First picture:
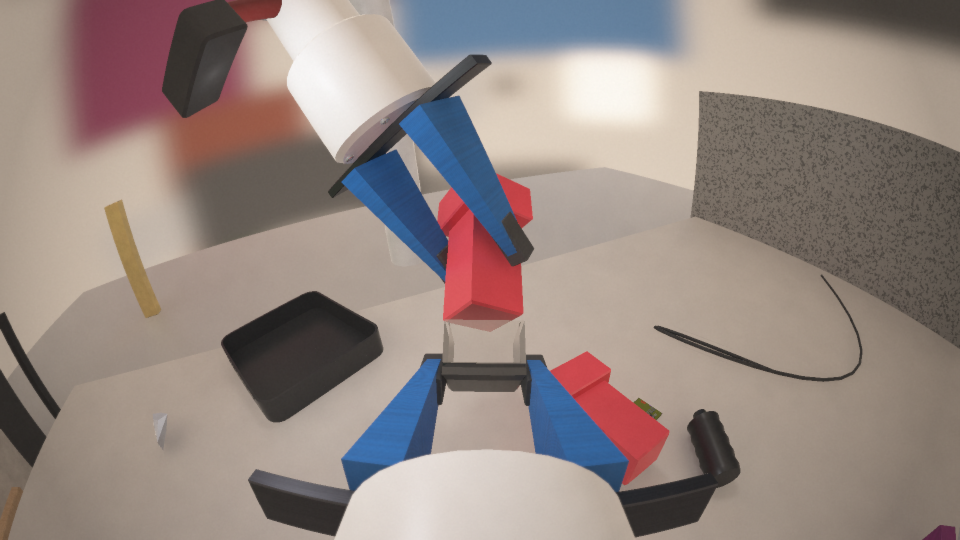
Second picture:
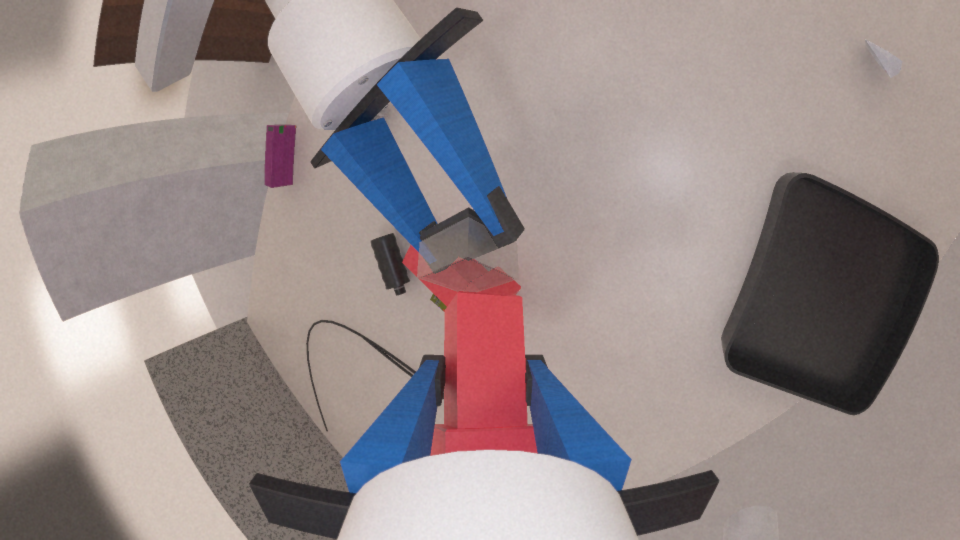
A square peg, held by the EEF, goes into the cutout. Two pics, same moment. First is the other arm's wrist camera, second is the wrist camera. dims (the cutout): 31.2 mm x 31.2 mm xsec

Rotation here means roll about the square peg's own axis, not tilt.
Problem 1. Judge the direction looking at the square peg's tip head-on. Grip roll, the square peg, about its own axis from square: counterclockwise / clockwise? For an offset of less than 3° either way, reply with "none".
Counterclockwise
